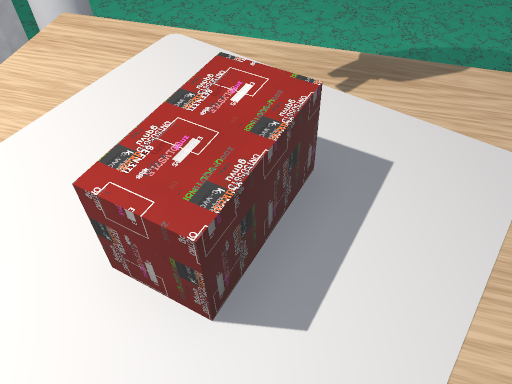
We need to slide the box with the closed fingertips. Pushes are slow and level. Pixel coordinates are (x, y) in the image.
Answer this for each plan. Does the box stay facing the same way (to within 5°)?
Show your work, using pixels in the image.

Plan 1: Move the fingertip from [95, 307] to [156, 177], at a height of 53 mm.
Center of mass: [216, 175]
Looking along the push, its line passes 37 mm left of the center of mass.
Pushing on the left turns it clockwise.
Answer: No
